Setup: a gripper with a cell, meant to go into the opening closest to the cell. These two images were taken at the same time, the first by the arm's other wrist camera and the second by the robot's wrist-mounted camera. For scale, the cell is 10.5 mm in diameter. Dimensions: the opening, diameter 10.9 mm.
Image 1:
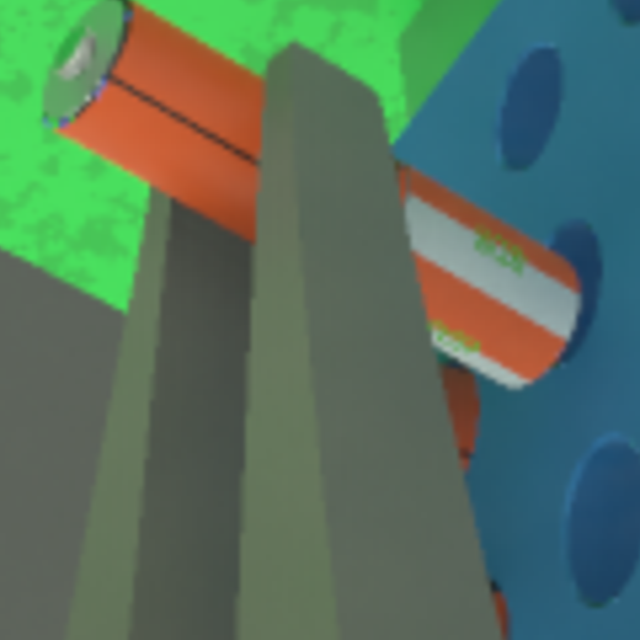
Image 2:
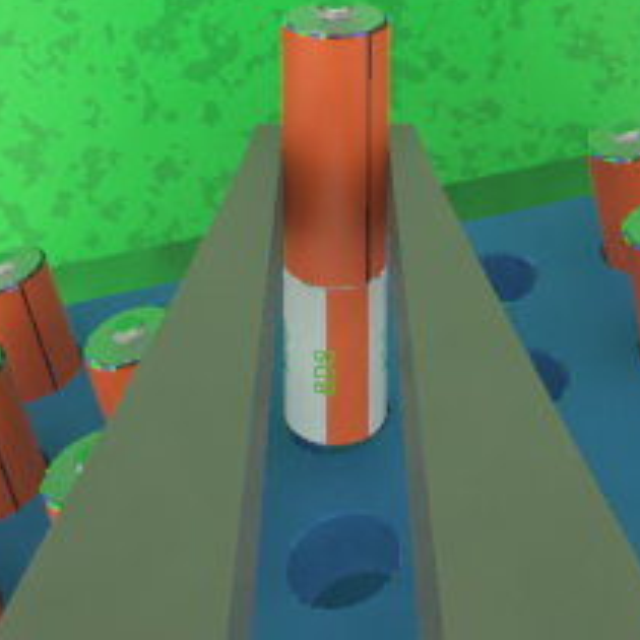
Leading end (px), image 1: (535,321)
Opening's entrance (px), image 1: (561,292)
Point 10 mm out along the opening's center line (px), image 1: (452,258)
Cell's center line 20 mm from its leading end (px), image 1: (339,207)
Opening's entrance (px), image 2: (340,415)
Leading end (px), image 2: (335,414)
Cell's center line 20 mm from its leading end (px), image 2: (335,242)
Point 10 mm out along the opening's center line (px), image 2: (319,338)
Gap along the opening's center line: 3.2 mm
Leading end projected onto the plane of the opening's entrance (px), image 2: (342,439)
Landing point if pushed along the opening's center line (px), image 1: (570,332)
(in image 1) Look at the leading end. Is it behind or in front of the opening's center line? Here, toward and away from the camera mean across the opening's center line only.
In front
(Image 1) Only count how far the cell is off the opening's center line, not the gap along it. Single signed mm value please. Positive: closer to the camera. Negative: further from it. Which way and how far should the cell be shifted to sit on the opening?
-2.7
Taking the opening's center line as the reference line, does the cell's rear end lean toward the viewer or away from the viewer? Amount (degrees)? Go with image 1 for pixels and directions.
Toward, 7.9°
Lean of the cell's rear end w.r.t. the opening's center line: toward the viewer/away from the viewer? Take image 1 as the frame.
Toward
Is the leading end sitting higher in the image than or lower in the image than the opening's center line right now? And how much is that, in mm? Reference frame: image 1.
Lower, 2.7 mm
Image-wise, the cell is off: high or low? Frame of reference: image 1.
Low
